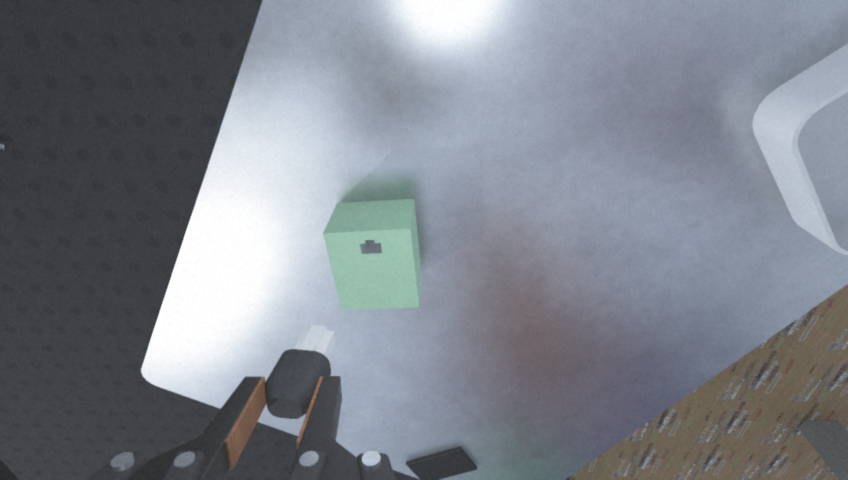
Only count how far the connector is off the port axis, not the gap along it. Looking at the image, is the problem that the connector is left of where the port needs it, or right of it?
It's left of it.
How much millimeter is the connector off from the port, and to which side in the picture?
10.7 mm to the left
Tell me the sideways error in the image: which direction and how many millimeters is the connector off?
Left, 10.7 mm
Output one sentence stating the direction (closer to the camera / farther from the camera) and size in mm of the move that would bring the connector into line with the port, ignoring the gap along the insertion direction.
Move it 9.0 mm farther from the camera.
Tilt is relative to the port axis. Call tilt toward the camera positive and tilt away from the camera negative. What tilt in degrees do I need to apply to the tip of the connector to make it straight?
+2°
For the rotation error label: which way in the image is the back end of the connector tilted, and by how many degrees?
Left, 6°
